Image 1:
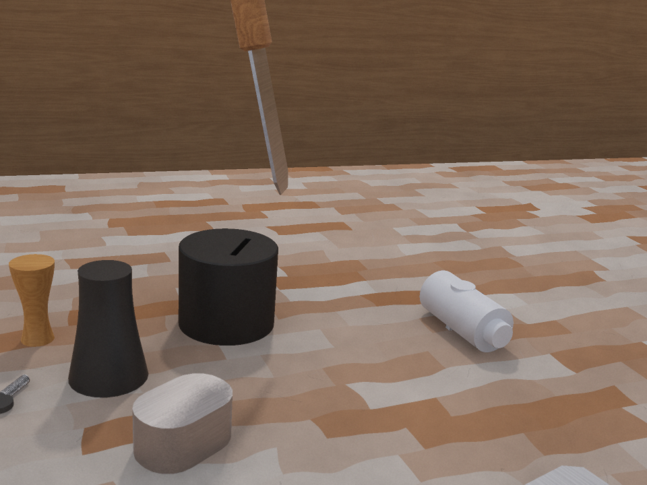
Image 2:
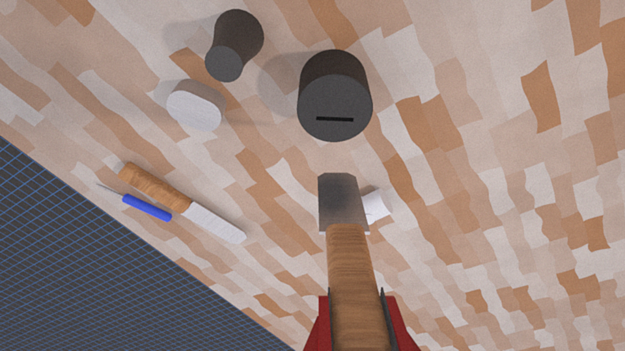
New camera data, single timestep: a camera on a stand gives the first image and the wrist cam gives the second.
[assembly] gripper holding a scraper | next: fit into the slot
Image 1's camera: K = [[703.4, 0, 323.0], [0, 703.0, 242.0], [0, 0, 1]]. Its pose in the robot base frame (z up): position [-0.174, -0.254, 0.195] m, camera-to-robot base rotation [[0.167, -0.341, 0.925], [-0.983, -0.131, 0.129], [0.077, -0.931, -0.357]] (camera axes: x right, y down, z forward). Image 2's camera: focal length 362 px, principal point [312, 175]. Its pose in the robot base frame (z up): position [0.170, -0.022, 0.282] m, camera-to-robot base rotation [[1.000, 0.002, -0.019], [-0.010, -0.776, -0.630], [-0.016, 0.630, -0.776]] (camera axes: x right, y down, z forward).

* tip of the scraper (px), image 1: [283, 191]
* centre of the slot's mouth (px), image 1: [240, 246]
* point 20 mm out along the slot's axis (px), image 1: [242, 212]
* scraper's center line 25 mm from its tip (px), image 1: [275, 145]
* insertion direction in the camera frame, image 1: [-0.08, 0.93, 0.36]
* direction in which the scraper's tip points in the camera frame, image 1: [0.17, 0.94, 0.30]
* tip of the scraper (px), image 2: [335, 173]
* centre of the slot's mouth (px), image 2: [334, 119]
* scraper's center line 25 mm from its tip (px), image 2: [338, 189]
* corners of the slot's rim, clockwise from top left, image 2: [316, 116], [353, 118], [353, 122], [316, 120]
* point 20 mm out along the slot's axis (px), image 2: [335, 133]
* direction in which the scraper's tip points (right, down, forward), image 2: [0.00, -0.42, 0.91]
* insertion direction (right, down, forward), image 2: [0.02, -0.63, 0.78]
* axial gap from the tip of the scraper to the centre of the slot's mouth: 3.5 cm
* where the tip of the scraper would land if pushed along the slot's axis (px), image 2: [334, 144]
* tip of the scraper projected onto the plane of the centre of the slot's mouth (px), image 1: [280, 251]

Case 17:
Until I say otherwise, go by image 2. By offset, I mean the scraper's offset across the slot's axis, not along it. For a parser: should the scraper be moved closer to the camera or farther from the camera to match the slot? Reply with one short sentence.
It should be moved closer to the camera.

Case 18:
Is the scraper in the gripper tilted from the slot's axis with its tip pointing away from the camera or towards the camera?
away

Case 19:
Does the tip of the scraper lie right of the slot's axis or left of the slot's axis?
left

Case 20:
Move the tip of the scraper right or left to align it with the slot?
right

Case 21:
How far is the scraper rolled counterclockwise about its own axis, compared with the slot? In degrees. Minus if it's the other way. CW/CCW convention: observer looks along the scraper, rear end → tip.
2

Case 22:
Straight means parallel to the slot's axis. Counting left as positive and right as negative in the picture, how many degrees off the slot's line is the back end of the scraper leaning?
-2°

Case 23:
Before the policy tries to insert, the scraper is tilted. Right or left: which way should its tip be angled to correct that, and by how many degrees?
Right, 2 degrees
